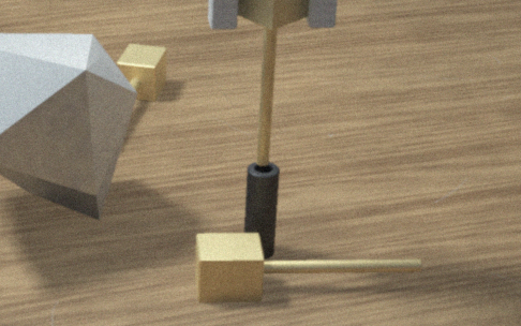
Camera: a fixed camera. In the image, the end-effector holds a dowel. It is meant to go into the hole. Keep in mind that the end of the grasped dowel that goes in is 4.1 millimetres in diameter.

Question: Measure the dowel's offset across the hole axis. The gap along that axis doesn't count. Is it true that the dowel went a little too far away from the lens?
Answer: Yes

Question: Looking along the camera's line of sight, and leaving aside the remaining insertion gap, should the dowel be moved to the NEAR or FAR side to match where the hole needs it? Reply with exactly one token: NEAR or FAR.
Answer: NEAR

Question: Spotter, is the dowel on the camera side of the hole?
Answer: No
